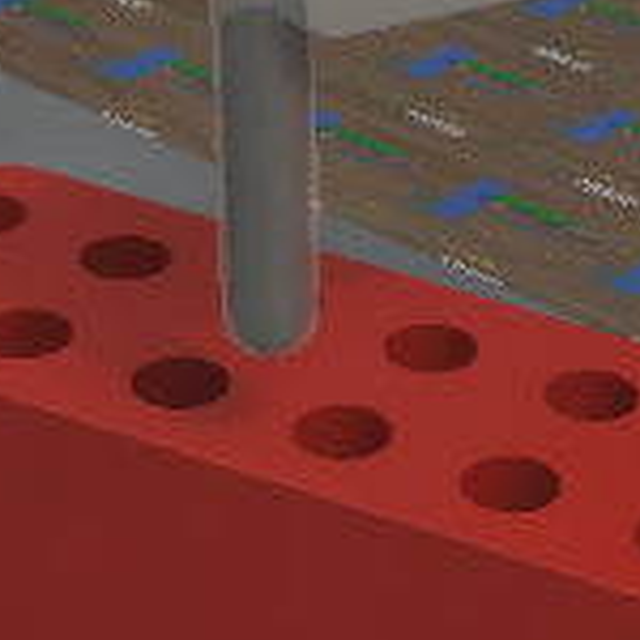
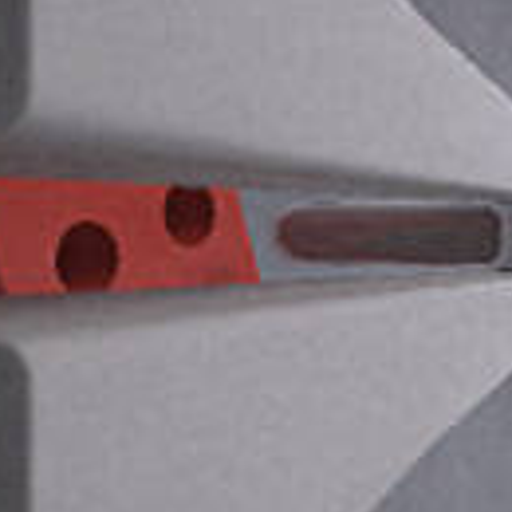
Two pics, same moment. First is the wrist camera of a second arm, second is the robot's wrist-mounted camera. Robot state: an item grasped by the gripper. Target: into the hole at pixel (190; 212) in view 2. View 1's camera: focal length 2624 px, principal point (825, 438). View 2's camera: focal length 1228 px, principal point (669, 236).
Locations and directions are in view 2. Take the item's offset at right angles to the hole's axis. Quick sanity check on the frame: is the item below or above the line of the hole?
Below

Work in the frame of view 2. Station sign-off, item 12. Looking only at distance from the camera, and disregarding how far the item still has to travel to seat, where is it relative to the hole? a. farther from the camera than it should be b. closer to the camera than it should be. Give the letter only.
a

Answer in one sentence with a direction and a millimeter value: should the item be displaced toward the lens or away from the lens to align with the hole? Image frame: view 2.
It should be displaced 6 mm toward the lens.

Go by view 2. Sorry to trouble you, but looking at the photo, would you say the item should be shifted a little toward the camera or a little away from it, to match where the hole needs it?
toward
